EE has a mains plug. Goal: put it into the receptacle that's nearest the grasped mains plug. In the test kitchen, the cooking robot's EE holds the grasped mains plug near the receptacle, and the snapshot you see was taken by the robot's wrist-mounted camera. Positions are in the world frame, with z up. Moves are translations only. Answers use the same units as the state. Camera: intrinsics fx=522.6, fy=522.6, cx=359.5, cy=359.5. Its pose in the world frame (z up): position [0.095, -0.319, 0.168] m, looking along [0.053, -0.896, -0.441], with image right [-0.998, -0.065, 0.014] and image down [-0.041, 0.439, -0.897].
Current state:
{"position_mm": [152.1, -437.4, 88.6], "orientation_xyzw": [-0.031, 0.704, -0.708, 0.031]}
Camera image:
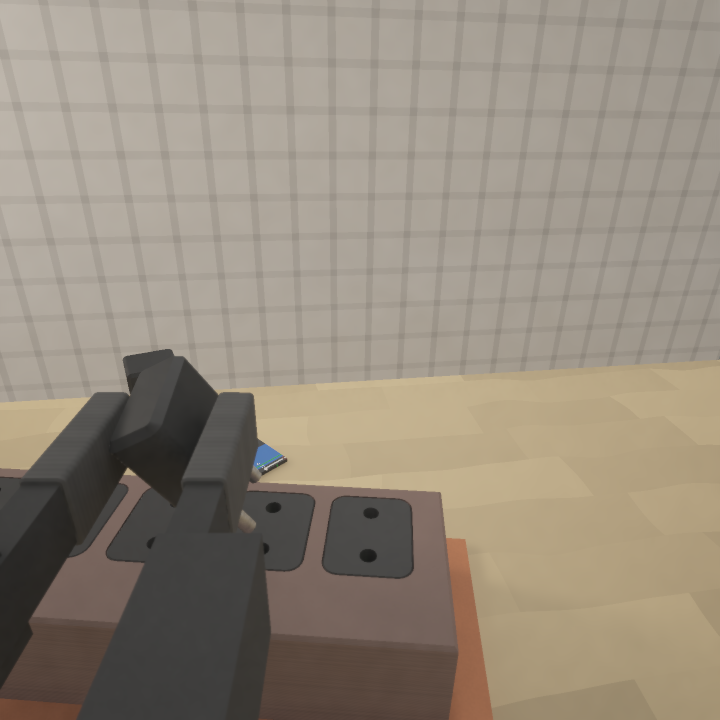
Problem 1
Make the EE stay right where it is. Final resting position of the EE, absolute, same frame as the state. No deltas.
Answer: [152.1, -437.4, 88.6]
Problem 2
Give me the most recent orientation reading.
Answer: [-0.031, 0.704, -0.708, 0.031]
